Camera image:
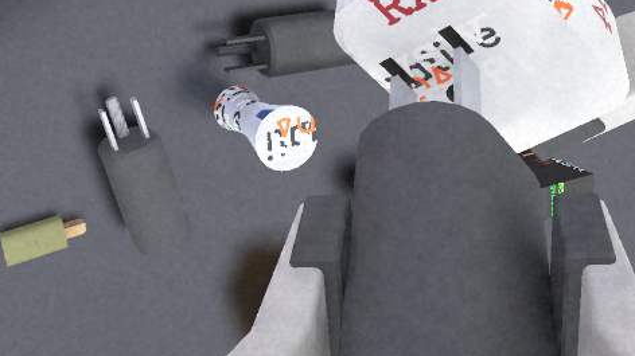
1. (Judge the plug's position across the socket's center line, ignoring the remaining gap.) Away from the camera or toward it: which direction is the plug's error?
Away from the camera.
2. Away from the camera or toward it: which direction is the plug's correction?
Toward the camera.
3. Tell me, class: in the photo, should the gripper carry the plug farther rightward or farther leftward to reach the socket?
It should carry it farther leftward.
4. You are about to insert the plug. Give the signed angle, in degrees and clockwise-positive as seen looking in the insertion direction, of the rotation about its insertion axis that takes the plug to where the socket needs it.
-3.6°
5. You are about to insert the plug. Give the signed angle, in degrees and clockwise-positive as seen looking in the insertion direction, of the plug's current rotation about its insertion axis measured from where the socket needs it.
+3.6°
